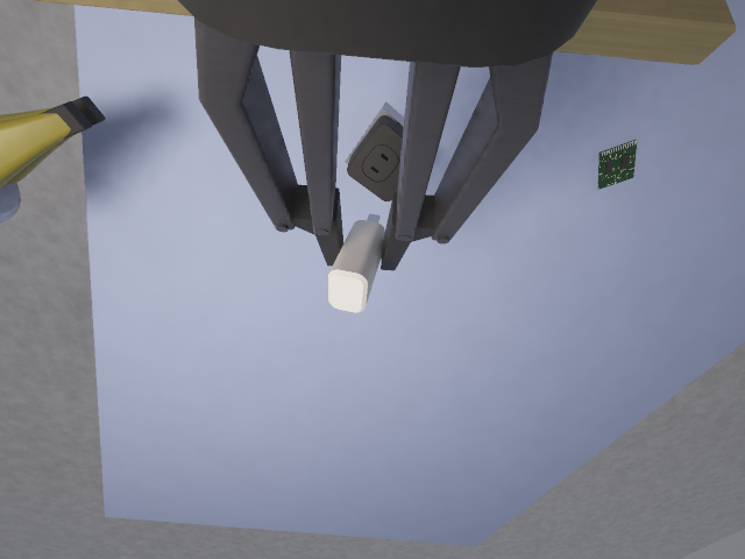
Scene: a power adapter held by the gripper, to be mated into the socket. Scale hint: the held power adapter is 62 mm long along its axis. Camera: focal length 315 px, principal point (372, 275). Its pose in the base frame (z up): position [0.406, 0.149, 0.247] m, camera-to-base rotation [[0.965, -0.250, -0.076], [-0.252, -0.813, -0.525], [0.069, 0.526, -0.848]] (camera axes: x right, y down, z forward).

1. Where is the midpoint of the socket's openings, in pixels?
(380, 164)
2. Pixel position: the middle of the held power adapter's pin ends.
(374, 224)
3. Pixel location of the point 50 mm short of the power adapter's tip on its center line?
(352, 278)
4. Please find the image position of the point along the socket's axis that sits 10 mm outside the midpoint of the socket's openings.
(379, 169)
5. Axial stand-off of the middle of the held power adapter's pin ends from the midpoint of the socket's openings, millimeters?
87 mm
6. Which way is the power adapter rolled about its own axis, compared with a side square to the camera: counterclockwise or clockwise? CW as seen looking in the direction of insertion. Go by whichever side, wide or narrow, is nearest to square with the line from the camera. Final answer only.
counterclockwise
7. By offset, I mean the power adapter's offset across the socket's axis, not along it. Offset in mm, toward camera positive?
-2 mm
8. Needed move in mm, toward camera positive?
2 mm
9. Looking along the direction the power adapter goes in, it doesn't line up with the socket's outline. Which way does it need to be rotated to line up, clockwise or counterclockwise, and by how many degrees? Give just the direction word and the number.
clockwise 33
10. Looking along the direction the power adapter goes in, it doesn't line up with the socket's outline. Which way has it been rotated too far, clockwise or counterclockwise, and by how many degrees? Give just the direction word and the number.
counterclockwise 33
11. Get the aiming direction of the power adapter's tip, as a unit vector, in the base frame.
[0.29, 0.06, -0.95]
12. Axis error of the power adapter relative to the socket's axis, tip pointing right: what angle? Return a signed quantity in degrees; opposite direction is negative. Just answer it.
9
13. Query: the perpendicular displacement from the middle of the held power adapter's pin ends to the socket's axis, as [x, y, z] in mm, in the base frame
[0.6, 1.5, 0.3]
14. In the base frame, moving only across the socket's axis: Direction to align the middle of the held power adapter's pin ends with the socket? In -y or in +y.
+y
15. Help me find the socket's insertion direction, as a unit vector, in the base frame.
[0.16, 0.13, -0.98]
